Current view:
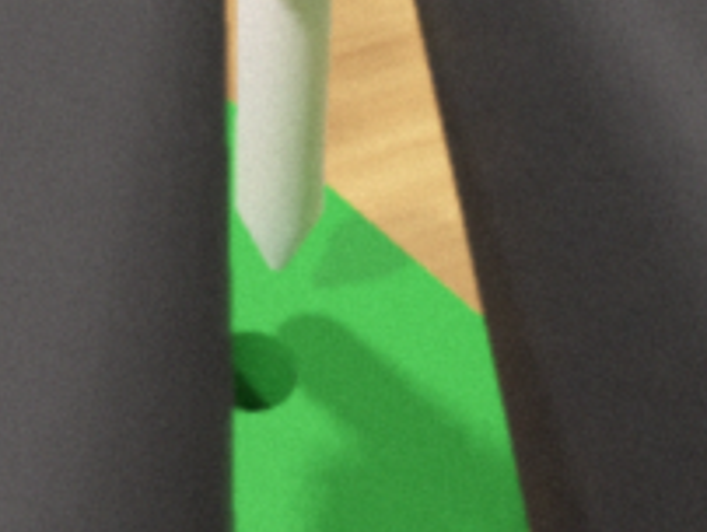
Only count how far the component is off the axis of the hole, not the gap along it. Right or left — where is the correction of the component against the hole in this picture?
Left
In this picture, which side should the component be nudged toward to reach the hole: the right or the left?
It should be nudged toward the left.
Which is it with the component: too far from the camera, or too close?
Too far from the camera, 8 mm.
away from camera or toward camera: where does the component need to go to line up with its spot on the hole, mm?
toward camera, 8 mm
